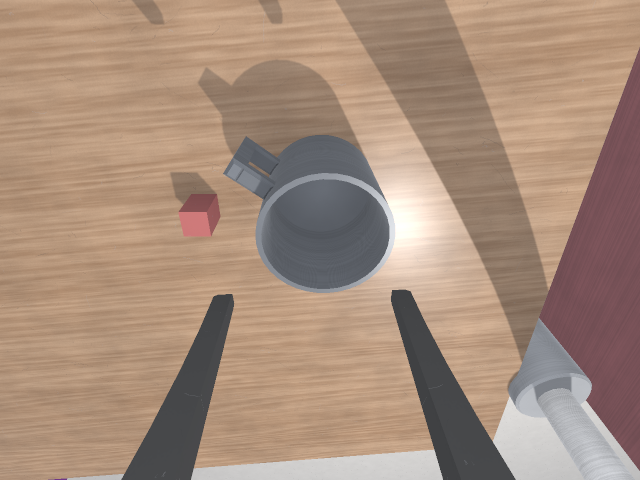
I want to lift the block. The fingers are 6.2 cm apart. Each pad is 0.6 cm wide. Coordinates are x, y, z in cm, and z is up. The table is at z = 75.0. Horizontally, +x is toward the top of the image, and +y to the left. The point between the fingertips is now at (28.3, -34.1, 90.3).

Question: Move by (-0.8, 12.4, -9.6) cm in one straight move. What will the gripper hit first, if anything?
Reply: Nothing

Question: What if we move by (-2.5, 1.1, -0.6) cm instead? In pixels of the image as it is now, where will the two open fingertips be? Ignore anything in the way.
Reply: (218, 332) and (357, 328)

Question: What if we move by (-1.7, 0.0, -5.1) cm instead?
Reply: (256, 259) and (368, 256)

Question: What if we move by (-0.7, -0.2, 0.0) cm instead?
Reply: (241, 311) and (395, 306)

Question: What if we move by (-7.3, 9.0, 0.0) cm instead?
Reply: (71, 413) and (196, 408)
